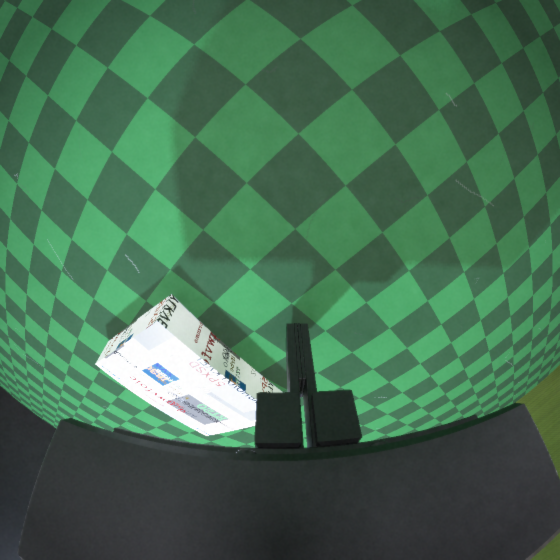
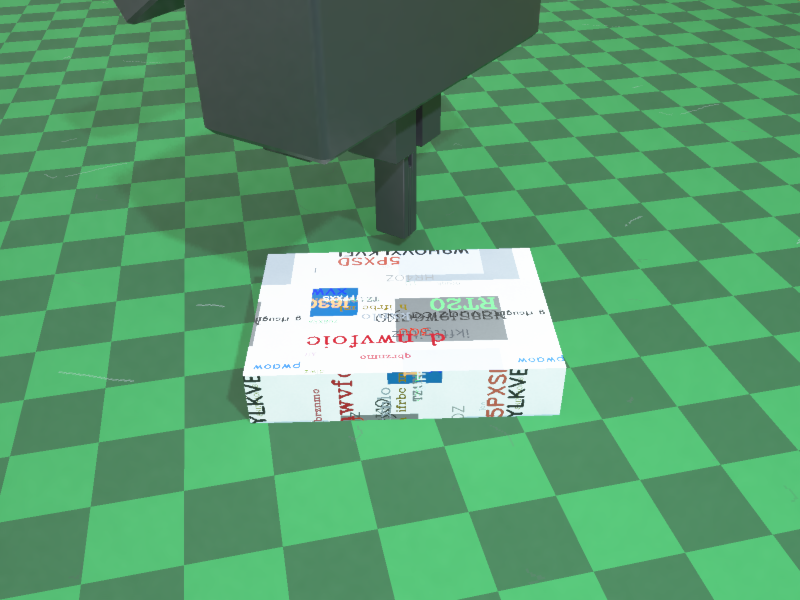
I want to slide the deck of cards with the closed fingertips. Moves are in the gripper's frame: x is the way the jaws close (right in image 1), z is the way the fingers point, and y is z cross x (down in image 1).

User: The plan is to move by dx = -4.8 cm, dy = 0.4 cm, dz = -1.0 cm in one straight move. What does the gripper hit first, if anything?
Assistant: The deck of cards

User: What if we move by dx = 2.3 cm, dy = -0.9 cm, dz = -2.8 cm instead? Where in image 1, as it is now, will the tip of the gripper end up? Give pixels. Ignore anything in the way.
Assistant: (363, 367)

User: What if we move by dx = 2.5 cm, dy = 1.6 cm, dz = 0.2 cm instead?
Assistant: (341, 350)

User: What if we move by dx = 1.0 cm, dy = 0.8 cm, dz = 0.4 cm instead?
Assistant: (314, 337)

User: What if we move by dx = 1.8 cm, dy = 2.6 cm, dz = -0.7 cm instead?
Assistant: (328, 376)
